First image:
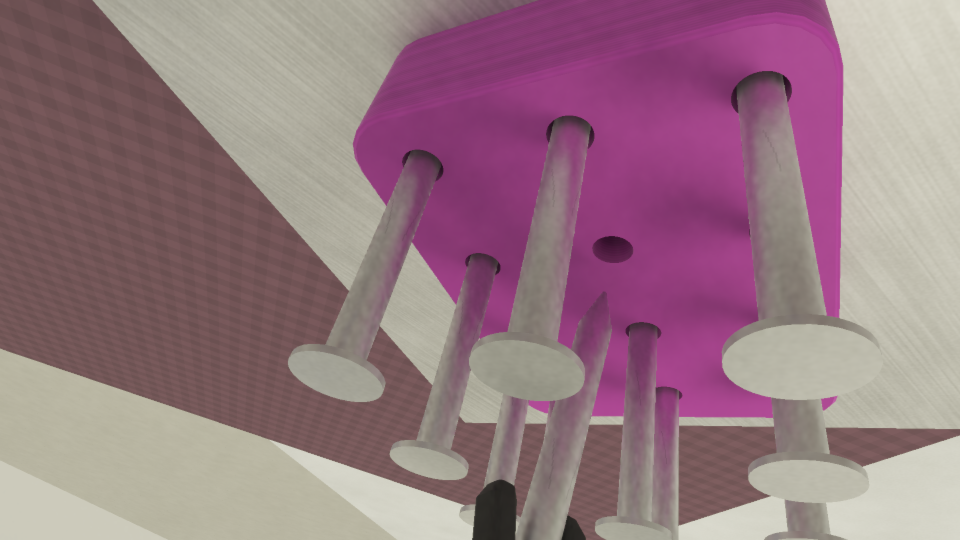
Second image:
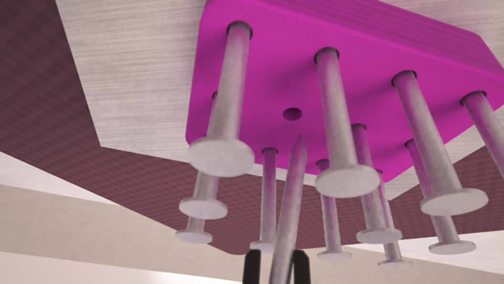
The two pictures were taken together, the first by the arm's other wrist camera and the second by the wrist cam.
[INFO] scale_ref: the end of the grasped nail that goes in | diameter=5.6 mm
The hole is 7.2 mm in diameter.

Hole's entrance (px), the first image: x=612, y=249
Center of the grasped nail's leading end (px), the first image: x=604, y=293
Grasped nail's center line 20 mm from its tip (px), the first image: x=580, y=382
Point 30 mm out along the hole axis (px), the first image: x=597, y=402
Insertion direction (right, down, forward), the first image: [0.21, -0.76, 0.61]
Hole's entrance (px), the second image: x=292, y=114
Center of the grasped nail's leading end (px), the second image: x=301, y=133
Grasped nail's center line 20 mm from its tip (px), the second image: x=294, y=184
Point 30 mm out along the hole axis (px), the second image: x=295, y=190
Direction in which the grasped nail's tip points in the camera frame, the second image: [0.22, -0.81, 0.55]
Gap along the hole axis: 6.3 mm
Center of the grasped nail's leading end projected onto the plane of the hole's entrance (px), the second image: x=300, y=120
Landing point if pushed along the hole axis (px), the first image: x=607, y=266
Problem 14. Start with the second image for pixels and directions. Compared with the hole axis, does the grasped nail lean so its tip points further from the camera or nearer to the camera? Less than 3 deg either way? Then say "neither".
neither
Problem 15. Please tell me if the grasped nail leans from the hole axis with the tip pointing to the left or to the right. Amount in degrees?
9.4 deg right
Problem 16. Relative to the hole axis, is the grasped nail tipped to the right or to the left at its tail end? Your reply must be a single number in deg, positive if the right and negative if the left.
-9.4
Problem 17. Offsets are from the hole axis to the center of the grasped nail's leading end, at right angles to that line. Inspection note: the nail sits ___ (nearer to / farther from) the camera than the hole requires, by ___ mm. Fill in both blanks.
Farther from, 3.6 mm
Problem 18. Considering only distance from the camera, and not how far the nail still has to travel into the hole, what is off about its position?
It is too far from the camera
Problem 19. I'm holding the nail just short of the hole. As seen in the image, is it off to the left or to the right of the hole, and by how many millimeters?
To the right, 2.9 mm
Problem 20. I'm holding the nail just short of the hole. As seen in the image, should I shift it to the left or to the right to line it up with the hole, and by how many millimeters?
To the left, 2.9 mm
